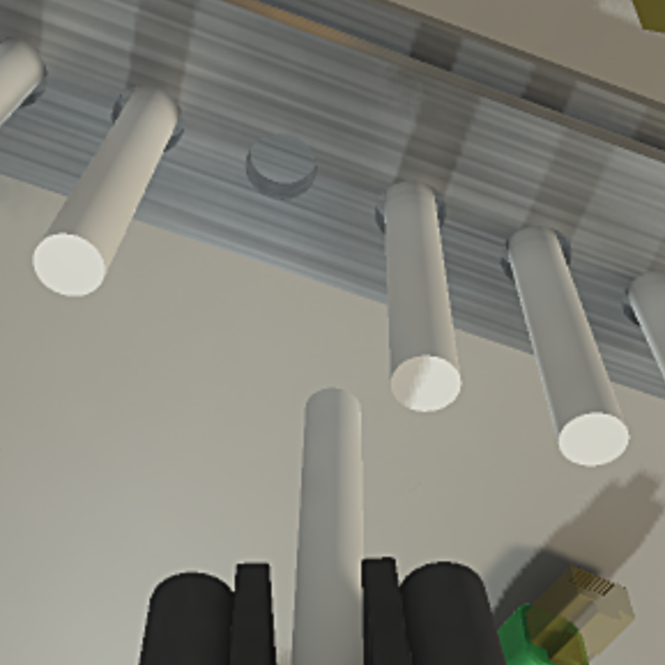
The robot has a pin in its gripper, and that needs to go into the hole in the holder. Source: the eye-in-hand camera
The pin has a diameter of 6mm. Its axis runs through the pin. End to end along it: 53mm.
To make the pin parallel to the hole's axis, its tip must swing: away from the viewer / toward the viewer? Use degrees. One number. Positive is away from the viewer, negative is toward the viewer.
0
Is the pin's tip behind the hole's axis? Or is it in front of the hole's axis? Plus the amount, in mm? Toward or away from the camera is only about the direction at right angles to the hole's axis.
Behind, 19.8 mm
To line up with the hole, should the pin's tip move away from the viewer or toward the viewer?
Toward
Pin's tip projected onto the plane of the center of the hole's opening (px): [337, 319]
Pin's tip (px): [332, 409]
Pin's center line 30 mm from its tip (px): [328, 652]
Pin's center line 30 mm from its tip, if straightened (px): [321, 651]
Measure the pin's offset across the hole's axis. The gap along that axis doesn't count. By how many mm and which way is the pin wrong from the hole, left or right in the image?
8.5 mm right
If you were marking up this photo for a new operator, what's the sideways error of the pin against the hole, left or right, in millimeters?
Right, 8.5 mm
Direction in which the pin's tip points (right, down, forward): [0.06, -0.49, 0.87]
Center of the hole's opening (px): [281, 167]
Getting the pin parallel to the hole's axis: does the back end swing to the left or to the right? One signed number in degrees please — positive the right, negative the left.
-1
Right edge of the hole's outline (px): [316, 171]
